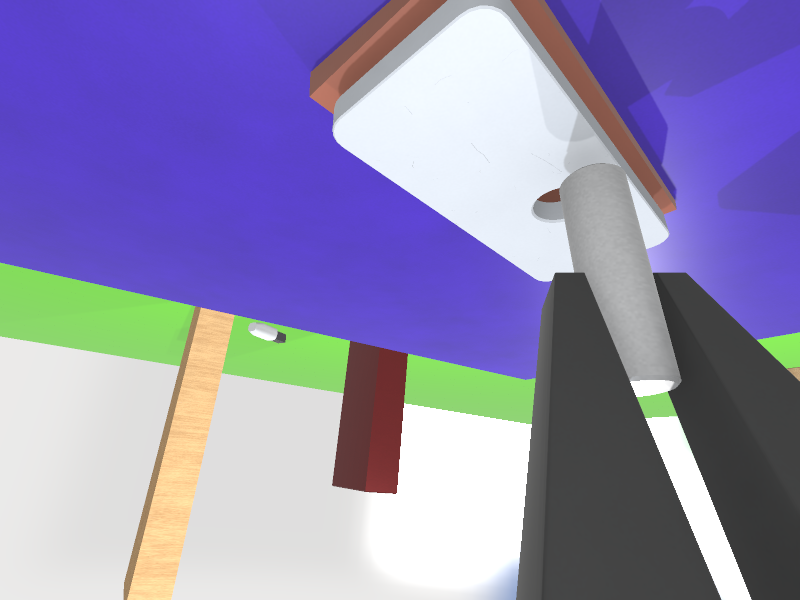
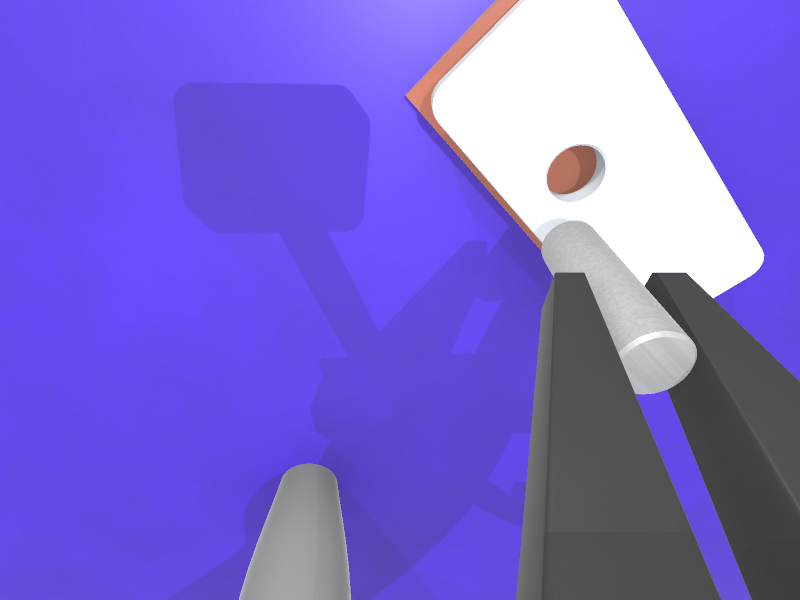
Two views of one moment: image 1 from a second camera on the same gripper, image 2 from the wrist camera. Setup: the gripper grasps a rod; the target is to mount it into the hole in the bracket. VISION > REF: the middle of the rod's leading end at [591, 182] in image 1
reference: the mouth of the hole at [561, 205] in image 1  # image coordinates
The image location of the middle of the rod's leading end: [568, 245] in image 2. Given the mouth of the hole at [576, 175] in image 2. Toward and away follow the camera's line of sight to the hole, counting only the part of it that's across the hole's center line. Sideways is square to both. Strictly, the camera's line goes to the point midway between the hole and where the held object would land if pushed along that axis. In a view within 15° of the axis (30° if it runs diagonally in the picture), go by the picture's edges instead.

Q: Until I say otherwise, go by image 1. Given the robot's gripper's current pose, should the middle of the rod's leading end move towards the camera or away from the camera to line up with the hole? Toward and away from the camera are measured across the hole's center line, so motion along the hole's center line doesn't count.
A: Away

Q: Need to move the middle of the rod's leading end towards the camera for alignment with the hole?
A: No

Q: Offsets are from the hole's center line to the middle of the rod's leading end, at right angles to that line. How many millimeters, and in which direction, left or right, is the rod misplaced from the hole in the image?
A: 9.0 mm, right

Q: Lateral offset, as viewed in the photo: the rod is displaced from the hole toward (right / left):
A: Right

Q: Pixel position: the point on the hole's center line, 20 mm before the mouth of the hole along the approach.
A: [571, 261]

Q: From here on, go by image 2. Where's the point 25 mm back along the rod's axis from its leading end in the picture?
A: [598, 287]

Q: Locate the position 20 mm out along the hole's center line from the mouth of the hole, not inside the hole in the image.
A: [602, 199]

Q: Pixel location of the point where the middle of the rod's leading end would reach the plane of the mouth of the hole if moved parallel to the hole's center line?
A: [561, 235]

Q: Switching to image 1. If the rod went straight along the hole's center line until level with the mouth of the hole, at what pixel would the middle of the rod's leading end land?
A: [586, 162]
